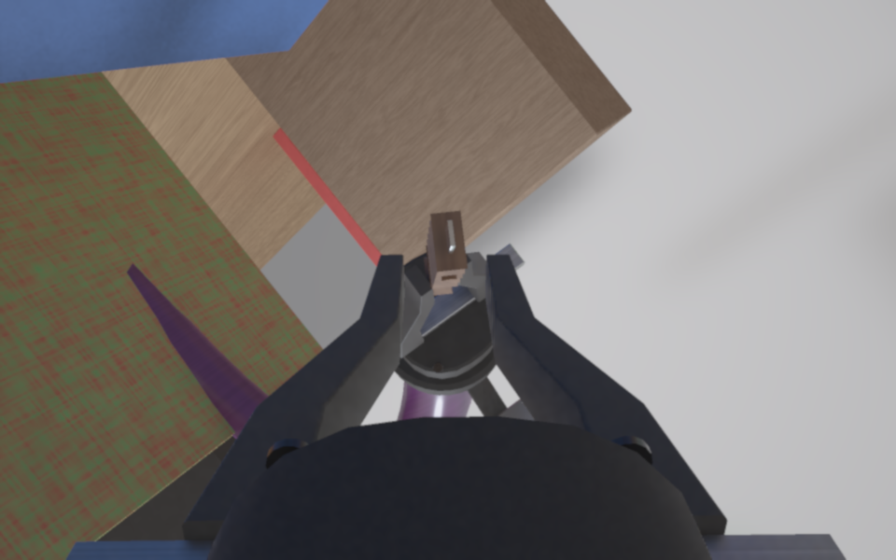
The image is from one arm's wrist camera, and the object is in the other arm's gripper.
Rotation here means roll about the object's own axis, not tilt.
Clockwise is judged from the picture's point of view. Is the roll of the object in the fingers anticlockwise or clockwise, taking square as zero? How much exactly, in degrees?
Clockwise, 29°
